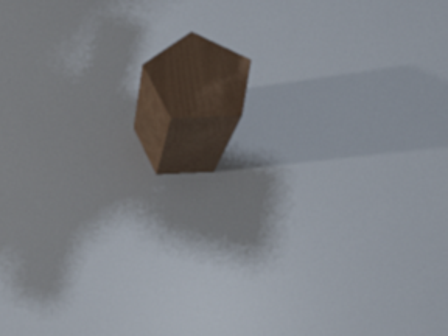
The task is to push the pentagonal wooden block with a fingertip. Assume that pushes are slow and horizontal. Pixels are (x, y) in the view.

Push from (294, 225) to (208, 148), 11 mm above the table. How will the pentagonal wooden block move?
It slides along with almost no turn.
